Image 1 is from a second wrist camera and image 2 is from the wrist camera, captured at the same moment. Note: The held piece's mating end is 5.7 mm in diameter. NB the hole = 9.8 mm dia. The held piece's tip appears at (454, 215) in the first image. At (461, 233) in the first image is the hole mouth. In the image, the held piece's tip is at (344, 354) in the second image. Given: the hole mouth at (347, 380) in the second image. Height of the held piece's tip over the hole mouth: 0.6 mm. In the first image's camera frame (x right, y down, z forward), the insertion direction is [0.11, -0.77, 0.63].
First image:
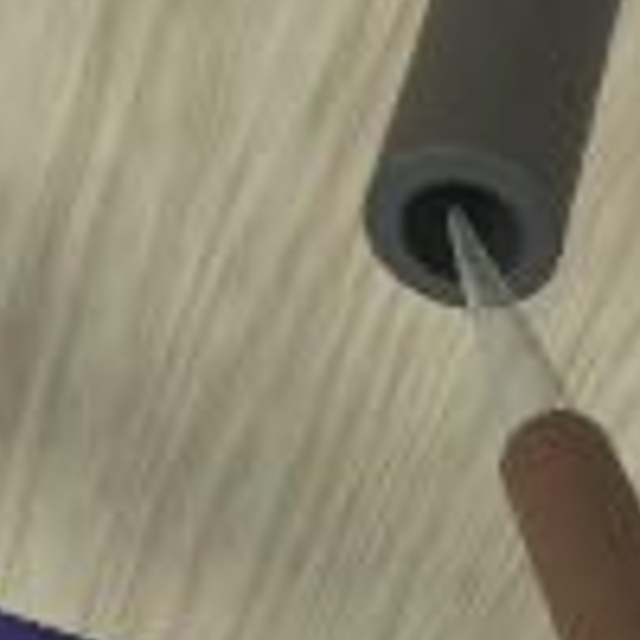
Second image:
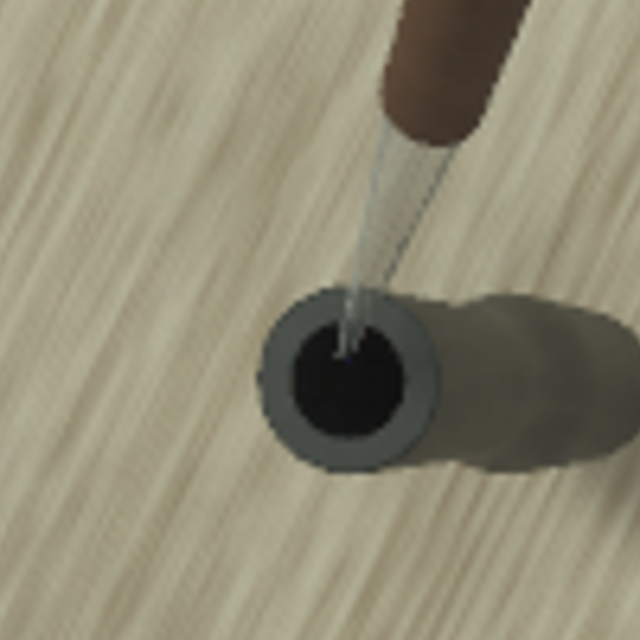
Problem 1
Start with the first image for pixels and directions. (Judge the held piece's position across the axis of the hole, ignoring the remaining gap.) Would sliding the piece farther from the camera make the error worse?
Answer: No
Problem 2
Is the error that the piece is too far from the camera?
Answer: No
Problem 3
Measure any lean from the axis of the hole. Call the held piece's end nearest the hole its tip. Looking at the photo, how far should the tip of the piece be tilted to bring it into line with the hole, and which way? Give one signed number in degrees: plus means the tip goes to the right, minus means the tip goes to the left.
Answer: 11.5°
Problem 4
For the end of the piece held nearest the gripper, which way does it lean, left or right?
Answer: right
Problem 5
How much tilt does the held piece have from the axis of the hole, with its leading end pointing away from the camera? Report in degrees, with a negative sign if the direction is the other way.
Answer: +25.3
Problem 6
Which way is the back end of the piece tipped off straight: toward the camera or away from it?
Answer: The back end is tipped toward the camera.
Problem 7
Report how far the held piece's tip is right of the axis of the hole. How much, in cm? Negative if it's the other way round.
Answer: -0.09
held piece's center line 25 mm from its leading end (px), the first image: (500, 325)
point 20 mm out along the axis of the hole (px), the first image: (412, 409)
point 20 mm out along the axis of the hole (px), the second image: (281, 379)
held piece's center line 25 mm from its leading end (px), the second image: (383, 240)
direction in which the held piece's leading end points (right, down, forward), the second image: [-0.21, 0.21, 0.95]
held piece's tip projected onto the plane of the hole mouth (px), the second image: (346, 354)
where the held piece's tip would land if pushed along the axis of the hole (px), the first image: (455, 210)
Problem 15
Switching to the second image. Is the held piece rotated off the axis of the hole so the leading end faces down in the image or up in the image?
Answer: down
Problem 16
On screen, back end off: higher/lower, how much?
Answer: Higher, 18.1°
